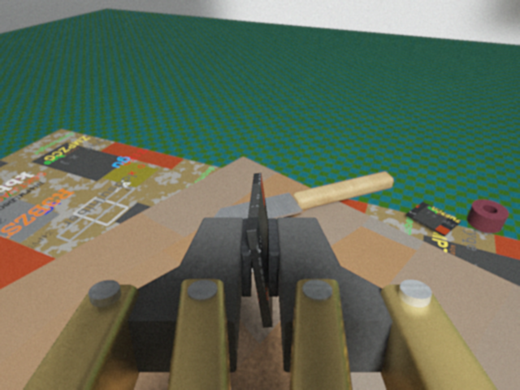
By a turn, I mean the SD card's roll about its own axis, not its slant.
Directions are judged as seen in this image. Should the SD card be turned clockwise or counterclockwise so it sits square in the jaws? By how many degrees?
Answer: 8° clockwise
